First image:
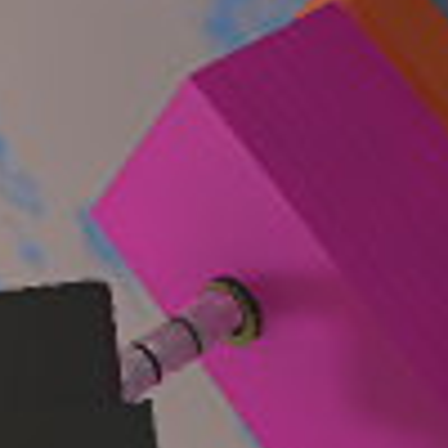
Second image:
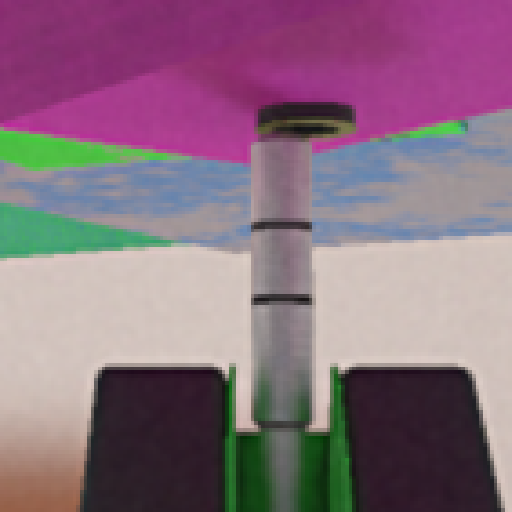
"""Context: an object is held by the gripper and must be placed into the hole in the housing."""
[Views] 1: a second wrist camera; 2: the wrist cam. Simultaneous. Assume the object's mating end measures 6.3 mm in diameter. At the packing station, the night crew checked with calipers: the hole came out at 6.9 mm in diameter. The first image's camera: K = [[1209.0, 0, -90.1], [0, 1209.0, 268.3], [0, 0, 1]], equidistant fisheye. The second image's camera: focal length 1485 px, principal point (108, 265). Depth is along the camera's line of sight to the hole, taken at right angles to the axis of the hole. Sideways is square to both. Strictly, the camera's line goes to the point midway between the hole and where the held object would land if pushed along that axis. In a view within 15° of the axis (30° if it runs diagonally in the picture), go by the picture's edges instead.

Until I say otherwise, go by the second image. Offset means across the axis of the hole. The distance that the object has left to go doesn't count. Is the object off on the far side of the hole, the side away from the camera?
No

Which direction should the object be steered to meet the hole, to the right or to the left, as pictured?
It should be steered to the right.
